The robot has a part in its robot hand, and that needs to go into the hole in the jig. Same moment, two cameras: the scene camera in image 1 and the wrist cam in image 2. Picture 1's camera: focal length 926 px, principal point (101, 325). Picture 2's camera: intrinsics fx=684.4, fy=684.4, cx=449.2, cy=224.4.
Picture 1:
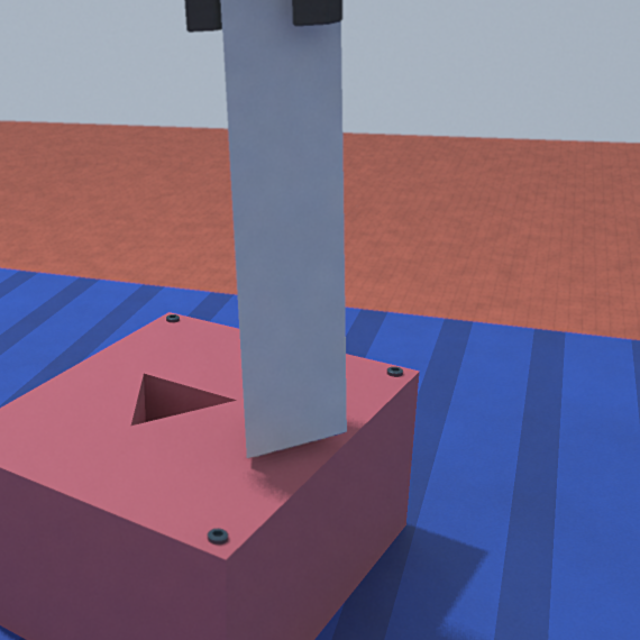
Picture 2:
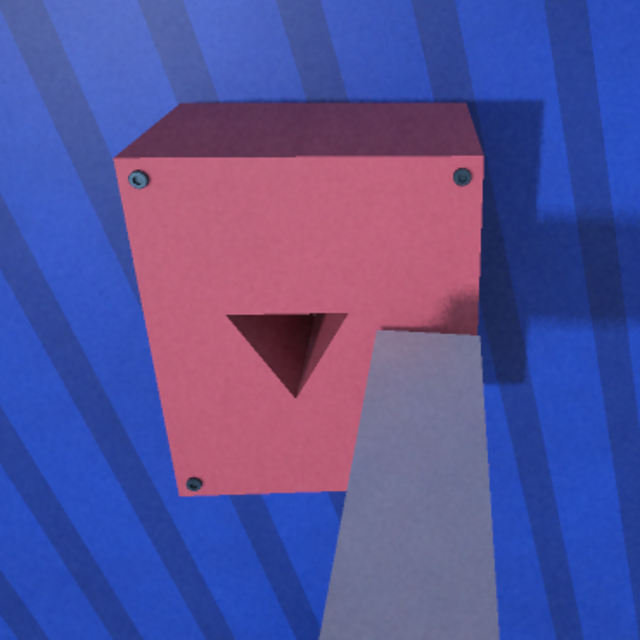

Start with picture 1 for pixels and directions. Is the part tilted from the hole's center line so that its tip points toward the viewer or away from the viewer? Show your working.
If it were straight, the part would be seen about 60° from end-on
It's seen about 62° from end-on
Its tail end leans 62 - 60 = 2° away from the viewer, so its tip points toward the viewer
=> toward
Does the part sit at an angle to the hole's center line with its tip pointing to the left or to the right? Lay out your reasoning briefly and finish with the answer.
Tip at (281, 433)
50 mm back along its center line: (274, 255)
If it were straight, that would be at (286, 256)
The difference has a component of 11.2 px to the left
At about 4.1 px/mm, that's 11.2 / 4.1 = 2.7 mm
Its tail end leans asin(2.7 / 50) = 3° that way, so its tip points to the right
=> right
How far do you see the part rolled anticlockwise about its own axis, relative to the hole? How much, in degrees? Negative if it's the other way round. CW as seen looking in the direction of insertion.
-3
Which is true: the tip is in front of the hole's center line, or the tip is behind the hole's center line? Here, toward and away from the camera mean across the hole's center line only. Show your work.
Picture 1: tip at (281, 433), hole at (170, 398)
Picture 2: tip at (427, 356), hole at (290, 343)
Let g be the gap along the axis, d the offset away from picture 1's camera, and s the offset to the right in picture 1
s ≈ 31.1 mm
In picture 1 it looks -10.0 mm out along the axis: 0.89 g + 0.46 d - 0.03 s = -10.0
In picture 2 it looks -5.2 mm out along the axis: 0.57 g - 0.54 d - 0.62 s = -5.2
Solving: g = 2.1 mm, d = -23.8 mm
=> in front
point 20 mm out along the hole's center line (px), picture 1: (168, 337)
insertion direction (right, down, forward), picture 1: [0.05, 0.92, 0.39]
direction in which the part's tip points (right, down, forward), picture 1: [0.11, 0.93, 0.35]
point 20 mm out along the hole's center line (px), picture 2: (278, 387)
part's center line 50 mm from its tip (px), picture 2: (419, 487)
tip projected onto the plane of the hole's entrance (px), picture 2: (426, 352)
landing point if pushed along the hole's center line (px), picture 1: (281, 440)
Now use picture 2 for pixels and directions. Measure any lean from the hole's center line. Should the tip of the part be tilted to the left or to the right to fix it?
The tip should be tilted to the left.
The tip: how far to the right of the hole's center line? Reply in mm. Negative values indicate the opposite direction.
39.1
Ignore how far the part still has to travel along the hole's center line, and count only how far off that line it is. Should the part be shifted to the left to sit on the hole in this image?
Yes
